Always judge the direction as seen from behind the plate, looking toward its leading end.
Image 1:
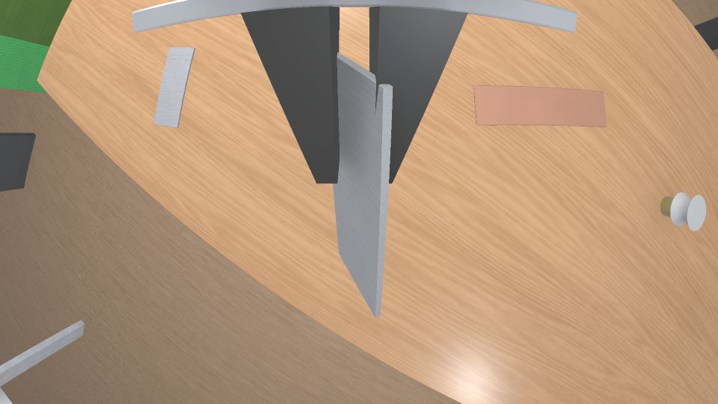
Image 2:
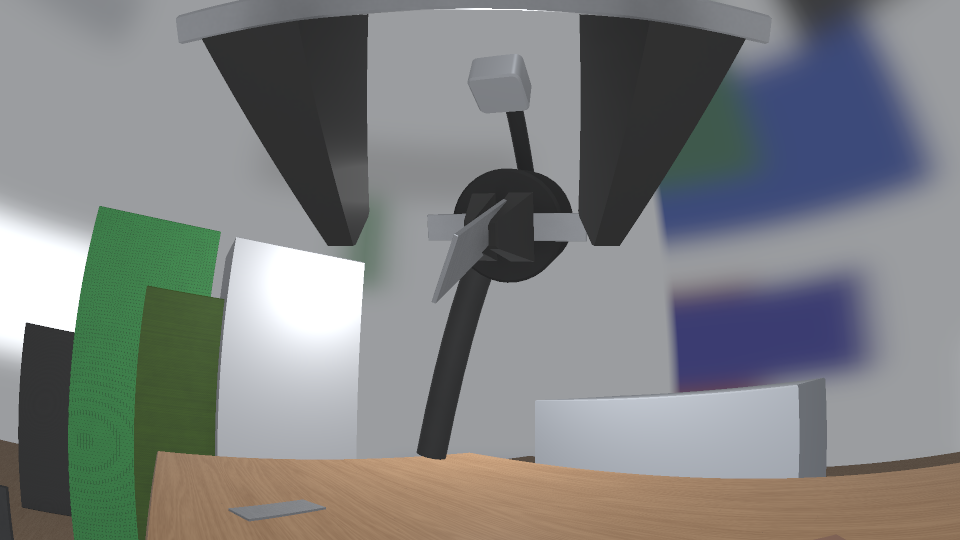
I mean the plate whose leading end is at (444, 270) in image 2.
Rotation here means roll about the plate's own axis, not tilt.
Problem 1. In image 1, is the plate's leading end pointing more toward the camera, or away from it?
Away
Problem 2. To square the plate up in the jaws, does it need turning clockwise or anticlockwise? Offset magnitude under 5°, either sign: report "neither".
Clockwise
